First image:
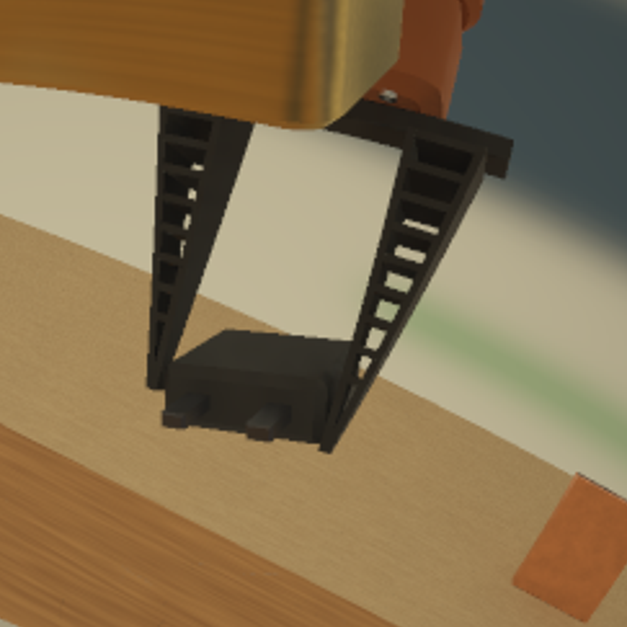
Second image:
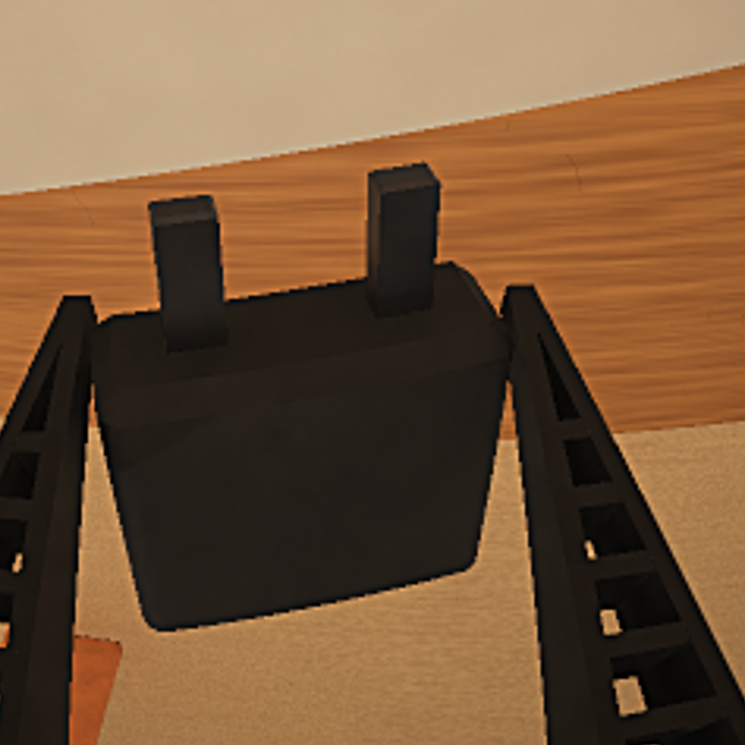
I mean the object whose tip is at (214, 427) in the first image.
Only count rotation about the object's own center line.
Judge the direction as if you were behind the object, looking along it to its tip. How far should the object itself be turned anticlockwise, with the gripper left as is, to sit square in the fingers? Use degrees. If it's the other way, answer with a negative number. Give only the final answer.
13

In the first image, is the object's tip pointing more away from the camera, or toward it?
Toward

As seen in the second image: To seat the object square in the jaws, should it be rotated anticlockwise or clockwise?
Clockwise
